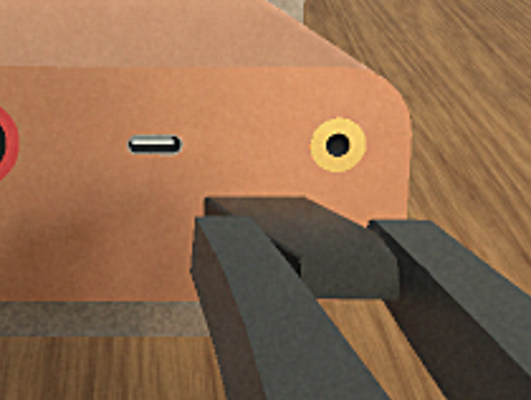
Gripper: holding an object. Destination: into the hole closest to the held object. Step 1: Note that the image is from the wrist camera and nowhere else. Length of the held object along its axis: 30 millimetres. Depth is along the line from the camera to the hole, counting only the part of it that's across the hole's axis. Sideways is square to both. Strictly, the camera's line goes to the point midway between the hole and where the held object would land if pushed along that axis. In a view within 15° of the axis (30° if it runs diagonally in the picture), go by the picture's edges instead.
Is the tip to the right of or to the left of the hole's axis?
Right
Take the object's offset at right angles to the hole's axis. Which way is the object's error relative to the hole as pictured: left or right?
Right
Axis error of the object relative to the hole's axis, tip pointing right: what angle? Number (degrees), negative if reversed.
-9
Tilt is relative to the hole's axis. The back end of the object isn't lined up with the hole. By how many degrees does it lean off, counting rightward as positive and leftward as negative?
+9°
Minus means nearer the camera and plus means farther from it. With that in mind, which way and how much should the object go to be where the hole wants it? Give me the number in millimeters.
+0.7 mm
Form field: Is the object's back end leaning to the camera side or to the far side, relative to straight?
The back end leans 12° to the camera side.
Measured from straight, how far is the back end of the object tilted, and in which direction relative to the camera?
12°, toward the camera
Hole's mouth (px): (154, 144)
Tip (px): (233, 205)
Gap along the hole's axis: 24.5 mm
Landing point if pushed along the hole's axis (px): (169, 128)
